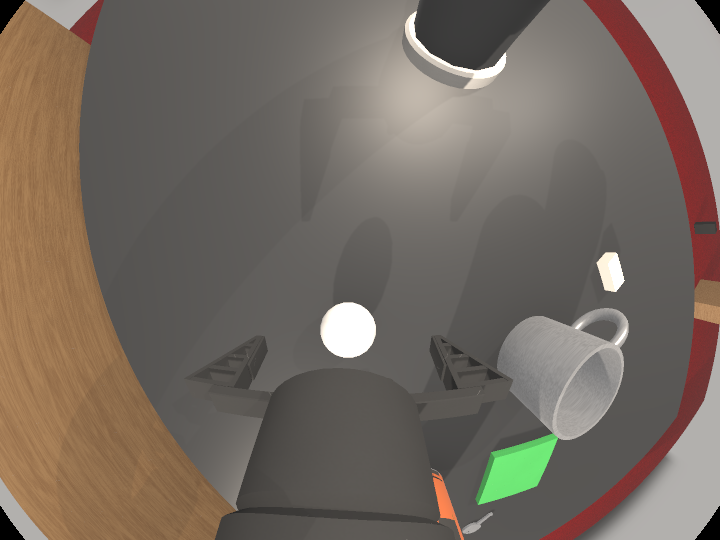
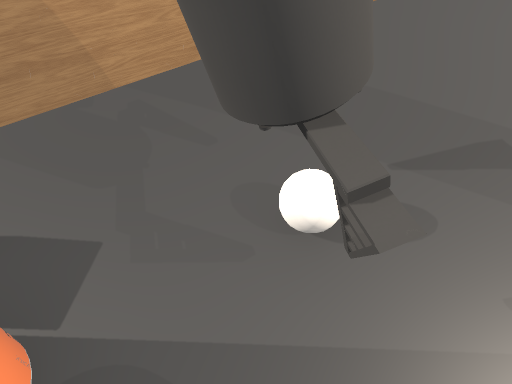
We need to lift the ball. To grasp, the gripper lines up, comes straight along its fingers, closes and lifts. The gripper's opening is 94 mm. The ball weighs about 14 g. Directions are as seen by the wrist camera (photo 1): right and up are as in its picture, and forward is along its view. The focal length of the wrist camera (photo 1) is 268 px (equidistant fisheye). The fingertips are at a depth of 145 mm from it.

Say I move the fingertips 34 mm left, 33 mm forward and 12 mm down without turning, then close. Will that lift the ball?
No

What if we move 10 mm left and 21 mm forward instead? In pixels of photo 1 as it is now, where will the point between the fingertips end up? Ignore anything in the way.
(332, 336)
